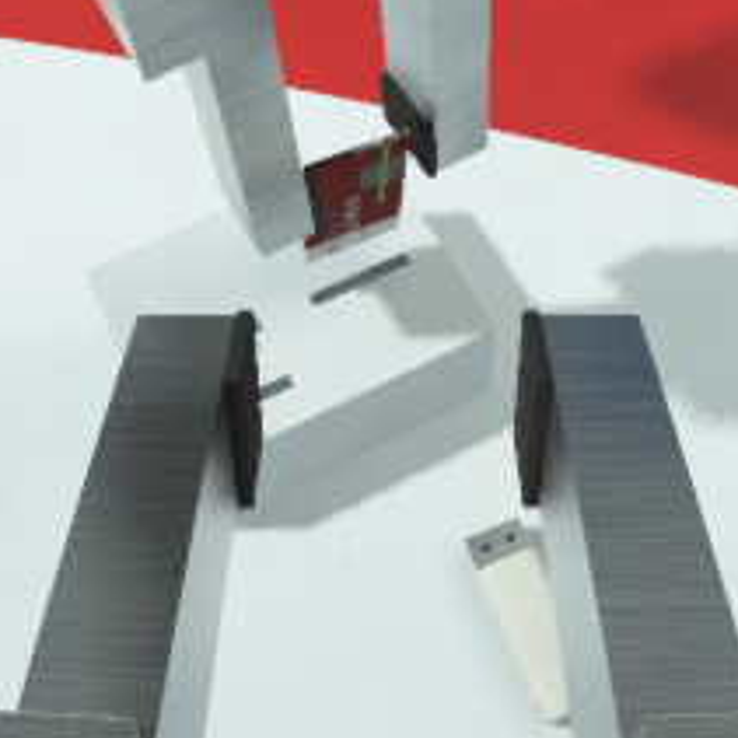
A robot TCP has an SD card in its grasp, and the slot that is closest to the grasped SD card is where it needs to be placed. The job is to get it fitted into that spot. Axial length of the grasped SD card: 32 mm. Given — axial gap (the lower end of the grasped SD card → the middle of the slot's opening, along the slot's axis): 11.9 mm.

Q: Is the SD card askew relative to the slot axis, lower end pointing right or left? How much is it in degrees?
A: Left, 6 degrees

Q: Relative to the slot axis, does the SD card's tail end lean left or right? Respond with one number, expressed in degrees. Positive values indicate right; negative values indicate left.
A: +6

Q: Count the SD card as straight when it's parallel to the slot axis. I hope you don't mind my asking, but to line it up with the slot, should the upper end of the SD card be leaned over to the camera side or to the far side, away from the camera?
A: Camera side

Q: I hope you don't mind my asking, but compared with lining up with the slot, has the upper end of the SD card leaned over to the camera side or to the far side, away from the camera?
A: Far side

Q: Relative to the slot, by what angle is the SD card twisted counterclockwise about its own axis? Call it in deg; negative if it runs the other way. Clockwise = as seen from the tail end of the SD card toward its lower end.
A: +1

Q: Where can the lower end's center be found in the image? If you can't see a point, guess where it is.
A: [350, 243]

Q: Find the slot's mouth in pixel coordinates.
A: [359, 279]

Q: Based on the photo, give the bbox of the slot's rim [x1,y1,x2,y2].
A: [308, 252, 410, 306]

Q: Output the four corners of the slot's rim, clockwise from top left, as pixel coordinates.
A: [308, 295], [403, 252], [410, 263], [314, 306]

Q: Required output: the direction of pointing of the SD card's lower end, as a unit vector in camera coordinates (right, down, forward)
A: [-0.07, 0.52, 0.85]

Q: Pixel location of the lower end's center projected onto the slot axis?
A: [357, 251]

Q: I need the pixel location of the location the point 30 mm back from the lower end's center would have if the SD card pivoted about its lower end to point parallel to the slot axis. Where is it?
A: [343, 162]

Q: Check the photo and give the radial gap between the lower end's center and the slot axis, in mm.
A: 2.8 mm
